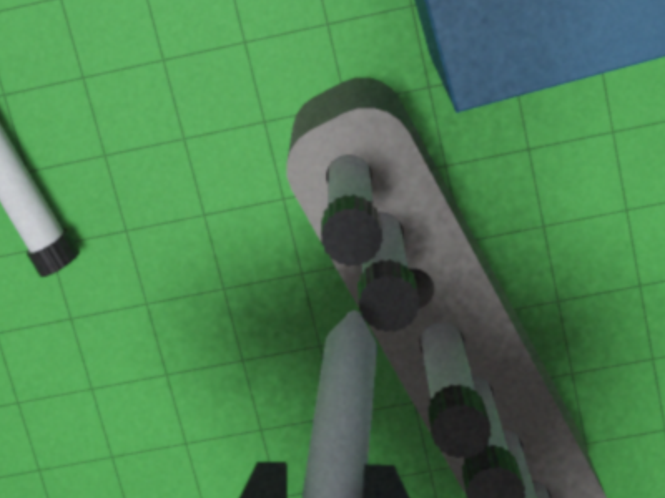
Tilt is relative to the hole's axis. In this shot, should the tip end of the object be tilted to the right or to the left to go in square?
It should be tilted to the left.
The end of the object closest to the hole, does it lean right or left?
It leans right.
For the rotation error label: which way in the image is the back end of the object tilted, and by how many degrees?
Left, 7°
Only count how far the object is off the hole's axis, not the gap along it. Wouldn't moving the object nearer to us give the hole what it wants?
No
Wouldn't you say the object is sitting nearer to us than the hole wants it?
Yes
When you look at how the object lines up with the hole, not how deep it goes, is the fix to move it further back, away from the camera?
Yes
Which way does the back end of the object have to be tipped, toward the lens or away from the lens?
Toward the lens
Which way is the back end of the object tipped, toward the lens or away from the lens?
Away from the lens
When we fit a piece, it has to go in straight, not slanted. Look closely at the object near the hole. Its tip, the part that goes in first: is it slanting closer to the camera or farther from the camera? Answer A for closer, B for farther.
A
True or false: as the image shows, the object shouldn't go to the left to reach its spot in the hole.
True
